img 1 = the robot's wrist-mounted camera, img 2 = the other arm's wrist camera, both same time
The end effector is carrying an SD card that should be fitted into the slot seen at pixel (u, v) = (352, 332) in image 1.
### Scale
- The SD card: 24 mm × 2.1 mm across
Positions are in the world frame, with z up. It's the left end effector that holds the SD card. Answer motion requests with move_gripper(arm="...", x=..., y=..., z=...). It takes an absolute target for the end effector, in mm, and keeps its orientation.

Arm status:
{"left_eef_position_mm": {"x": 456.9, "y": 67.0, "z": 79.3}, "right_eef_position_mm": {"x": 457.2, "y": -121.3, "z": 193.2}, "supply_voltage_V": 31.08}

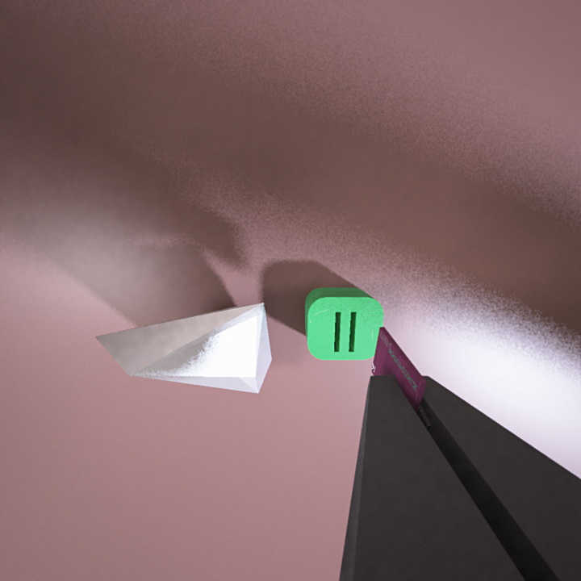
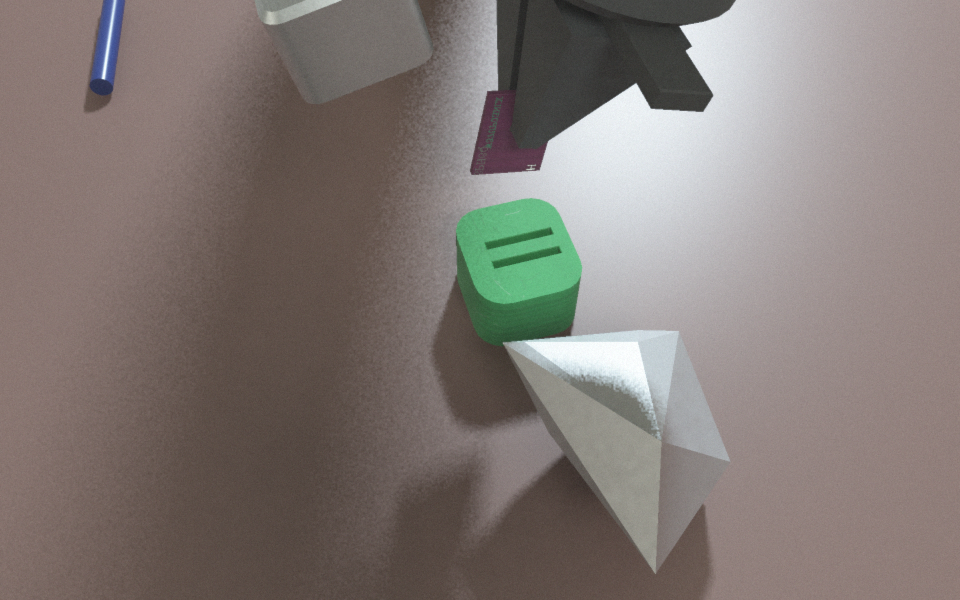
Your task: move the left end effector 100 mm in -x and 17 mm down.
move_gripper(arm="left", x=356.9, y=67.0, z=62.3)

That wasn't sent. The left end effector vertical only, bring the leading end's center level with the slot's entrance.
move_gripper(arm="left", x=456.9, y=67.0, z=44.9)
